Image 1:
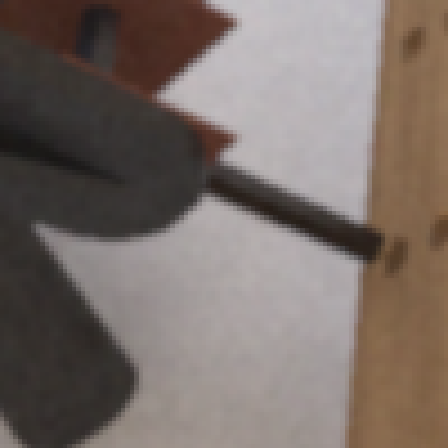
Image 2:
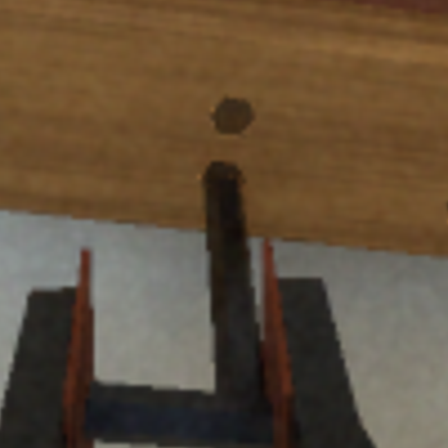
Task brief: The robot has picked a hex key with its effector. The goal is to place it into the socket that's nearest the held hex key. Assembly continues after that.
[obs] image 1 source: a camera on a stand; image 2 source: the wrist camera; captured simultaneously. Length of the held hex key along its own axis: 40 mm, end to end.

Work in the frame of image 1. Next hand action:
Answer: It's lined up and straight, so slide it straight in.
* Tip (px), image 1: [374, 249]
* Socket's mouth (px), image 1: [393, 256]
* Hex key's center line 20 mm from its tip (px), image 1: [225, 183]
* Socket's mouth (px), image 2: [221, 180]
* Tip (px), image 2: [223, 193]
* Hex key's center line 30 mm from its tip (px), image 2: [239, 366]
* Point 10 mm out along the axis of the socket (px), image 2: [225, 227]
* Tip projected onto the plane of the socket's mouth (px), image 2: [222, 181]
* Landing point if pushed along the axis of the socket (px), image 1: [393, 257]
